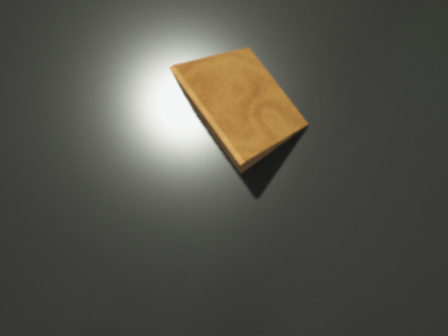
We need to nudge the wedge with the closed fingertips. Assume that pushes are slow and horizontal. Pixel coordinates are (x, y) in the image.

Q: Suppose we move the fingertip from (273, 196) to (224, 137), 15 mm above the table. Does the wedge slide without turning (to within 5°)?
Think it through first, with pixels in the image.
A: In the image, it goes mostly up.
The center of mass is at (234, 109).
The push's line passes left of the center of mass.
Pushing up, left of the center of mass, turns it clockwise.
Answer: No.
